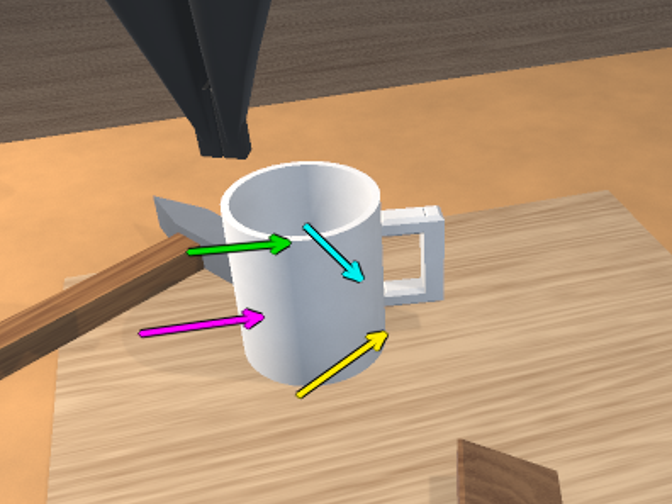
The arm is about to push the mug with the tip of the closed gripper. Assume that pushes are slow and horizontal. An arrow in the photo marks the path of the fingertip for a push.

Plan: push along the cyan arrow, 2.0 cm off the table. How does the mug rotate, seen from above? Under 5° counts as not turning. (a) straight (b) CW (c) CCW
b
